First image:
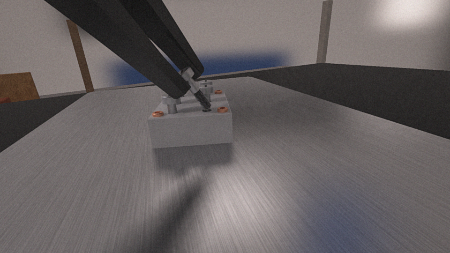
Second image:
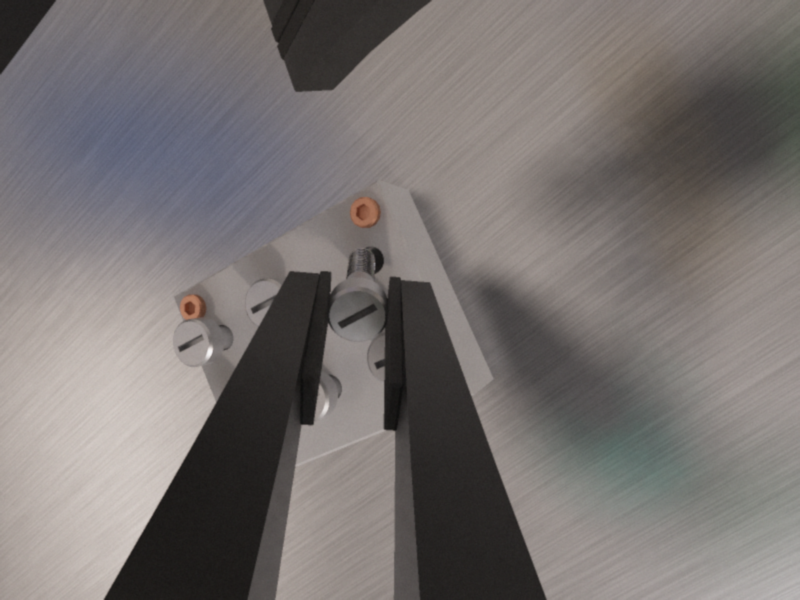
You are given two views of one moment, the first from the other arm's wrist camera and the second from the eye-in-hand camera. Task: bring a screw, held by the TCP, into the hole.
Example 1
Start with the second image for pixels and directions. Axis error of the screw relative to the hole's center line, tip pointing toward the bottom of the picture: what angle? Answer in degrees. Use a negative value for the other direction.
-21.3
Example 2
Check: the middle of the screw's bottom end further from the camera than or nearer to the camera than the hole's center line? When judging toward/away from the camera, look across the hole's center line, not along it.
further
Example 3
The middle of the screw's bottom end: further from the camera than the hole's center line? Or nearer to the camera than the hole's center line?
further
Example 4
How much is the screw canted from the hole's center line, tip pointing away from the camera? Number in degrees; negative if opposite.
22.6
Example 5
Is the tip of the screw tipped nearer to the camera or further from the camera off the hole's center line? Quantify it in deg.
further, 22.6 degrees
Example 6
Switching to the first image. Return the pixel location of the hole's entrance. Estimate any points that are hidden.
(206, 110)
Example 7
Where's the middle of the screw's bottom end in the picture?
(208, 107)
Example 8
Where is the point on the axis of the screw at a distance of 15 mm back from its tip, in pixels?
(195, 89)
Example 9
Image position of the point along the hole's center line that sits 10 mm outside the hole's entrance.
(205, 95)
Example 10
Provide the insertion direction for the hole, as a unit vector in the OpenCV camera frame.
[0.05, 0.93, 0.35]
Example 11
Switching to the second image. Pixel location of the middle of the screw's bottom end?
(361, 259)
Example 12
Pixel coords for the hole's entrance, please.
(371, 260)
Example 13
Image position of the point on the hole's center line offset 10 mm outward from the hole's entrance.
(352, 260)
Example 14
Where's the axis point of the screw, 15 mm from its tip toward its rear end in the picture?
(359, 286)
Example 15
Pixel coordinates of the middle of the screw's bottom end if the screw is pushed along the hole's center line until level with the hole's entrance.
(364, 259)
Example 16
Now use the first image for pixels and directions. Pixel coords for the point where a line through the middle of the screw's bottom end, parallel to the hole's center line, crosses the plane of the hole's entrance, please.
(208, 109)
